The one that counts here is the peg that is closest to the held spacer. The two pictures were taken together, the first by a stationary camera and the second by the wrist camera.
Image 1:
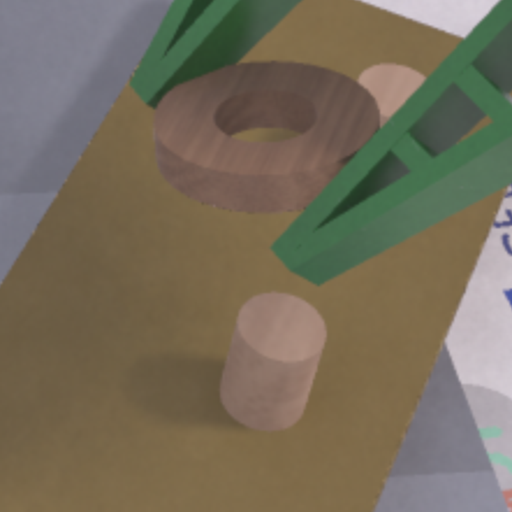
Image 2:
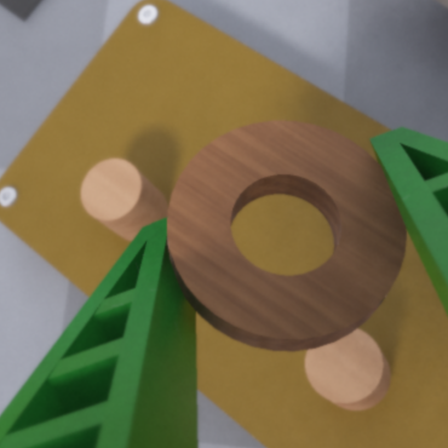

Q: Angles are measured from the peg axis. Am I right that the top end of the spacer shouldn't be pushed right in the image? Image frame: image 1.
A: No
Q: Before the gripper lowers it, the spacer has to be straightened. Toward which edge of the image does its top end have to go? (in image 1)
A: Right
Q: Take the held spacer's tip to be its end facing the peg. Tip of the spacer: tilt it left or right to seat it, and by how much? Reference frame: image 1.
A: Left by 14°
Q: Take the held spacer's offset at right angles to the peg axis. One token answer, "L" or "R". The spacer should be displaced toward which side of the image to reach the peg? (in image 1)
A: R
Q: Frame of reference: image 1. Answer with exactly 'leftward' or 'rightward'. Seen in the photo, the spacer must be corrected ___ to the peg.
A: rightward
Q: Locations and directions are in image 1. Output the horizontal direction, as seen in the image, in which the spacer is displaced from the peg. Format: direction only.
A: left
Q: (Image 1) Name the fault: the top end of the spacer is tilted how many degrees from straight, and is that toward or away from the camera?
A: 12 degrees away from the camera
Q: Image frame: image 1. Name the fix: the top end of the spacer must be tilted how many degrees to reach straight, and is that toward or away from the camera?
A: 12 degrees toward the camera
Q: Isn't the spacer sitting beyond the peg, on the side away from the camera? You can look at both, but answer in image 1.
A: No
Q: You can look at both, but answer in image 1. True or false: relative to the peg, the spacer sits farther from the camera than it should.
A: False
